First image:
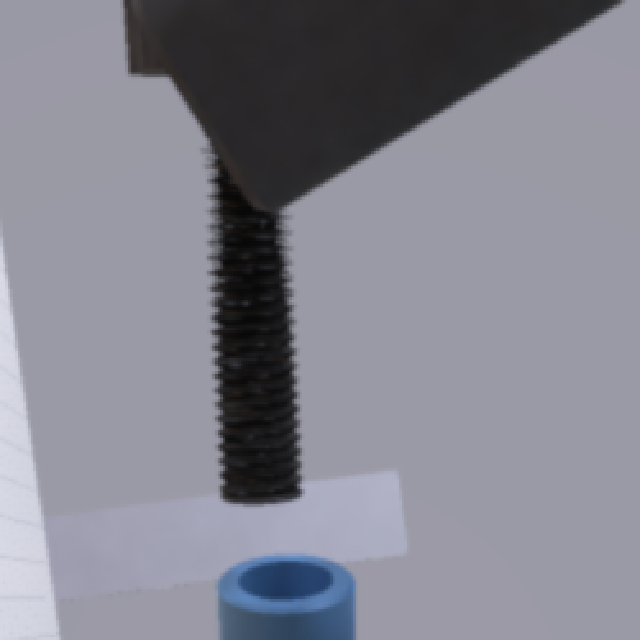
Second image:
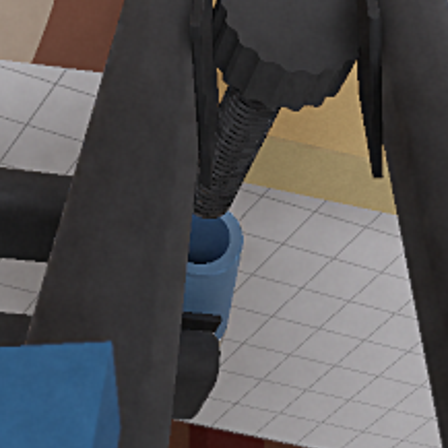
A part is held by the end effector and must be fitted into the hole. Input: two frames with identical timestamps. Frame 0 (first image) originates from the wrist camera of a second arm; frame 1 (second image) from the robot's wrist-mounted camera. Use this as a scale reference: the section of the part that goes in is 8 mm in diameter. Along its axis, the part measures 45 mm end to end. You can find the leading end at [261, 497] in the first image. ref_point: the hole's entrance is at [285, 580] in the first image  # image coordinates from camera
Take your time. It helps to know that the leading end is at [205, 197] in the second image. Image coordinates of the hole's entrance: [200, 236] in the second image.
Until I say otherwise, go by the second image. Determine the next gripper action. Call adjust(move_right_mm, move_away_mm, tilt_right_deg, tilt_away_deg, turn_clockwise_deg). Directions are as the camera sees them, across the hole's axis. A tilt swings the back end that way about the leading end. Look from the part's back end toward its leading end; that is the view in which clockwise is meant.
adjust(0.0, -2.0, -10, -2, 0)
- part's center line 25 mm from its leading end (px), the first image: [248, 214]
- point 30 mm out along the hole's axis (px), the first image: [275, 260]
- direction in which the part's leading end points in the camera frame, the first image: [0.04, 0.94, 0.34]
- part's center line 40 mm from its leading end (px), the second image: [285, 33]
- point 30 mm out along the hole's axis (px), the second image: [216, 126]
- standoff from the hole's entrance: 0.84 cm
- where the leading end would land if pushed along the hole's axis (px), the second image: [201, 225]
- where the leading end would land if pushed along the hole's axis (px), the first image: [265, 579]

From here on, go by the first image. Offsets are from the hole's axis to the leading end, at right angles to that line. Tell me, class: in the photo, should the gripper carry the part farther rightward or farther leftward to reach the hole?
It should carry it farther rightward.
